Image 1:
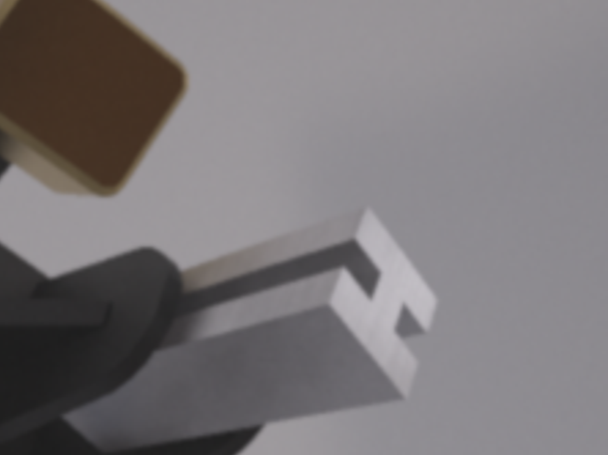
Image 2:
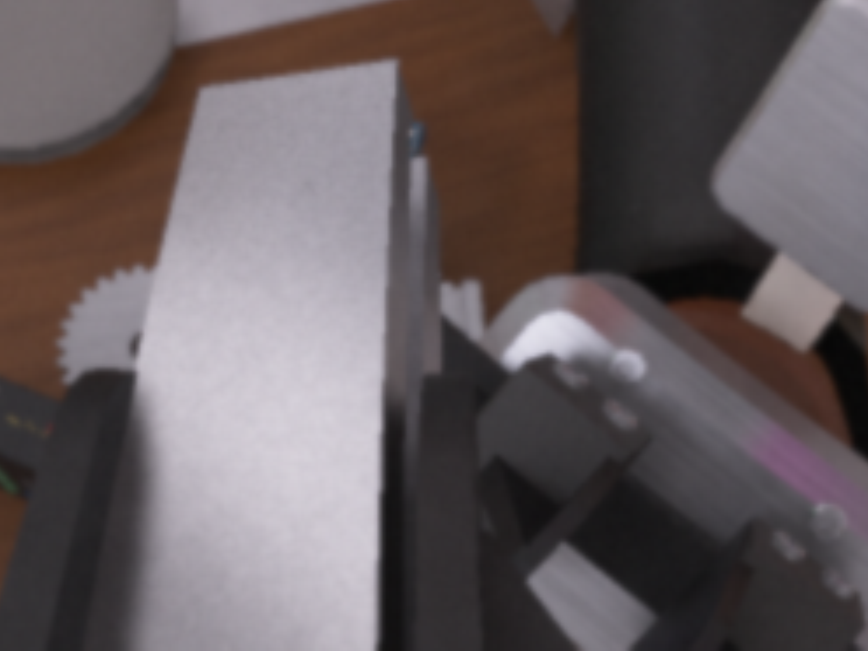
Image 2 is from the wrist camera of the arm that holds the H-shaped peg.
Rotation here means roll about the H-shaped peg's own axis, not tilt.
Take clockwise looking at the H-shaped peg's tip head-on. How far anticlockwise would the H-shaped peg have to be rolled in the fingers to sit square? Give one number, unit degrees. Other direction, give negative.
9

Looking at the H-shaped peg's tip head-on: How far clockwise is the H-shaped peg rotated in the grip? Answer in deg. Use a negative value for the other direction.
9

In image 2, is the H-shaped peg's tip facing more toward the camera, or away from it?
Away

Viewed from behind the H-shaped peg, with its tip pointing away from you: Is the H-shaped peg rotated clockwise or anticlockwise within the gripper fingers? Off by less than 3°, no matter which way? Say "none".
Anticlockwise
